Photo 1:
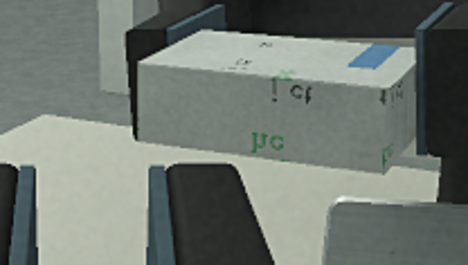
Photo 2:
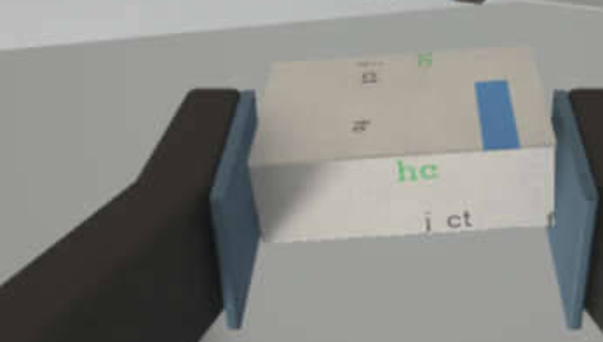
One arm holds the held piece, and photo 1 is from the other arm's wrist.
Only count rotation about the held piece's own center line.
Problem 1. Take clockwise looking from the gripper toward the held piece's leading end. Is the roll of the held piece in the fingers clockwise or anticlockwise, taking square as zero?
anticlockwise

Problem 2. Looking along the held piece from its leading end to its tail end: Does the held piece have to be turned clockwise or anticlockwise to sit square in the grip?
anticlockwise

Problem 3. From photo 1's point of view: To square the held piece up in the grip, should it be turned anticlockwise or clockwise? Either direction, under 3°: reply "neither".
anticlockwise
